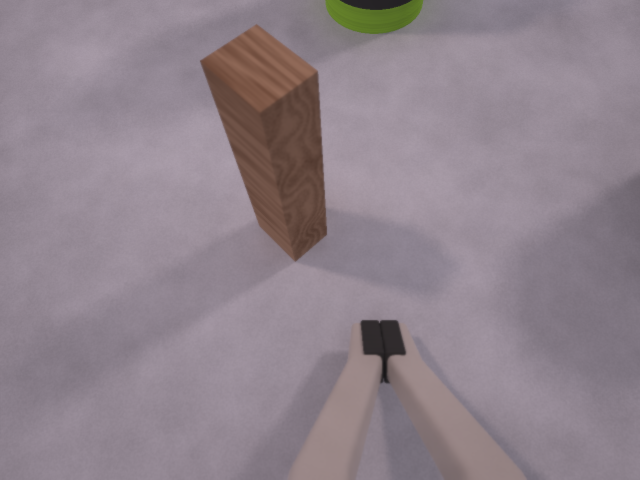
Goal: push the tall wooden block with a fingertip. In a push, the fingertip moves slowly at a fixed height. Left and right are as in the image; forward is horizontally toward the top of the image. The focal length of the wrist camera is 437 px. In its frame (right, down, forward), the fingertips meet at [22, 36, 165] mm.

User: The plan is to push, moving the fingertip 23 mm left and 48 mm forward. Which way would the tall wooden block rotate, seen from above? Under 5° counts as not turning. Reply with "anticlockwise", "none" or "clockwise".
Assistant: anticlockwise

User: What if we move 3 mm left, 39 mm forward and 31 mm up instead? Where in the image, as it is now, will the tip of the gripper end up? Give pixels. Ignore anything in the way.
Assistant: [370, 203]

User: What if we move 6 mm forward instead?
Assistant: [377, 318]

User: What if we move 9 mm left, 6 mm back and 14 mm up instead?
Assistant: [357, 343]
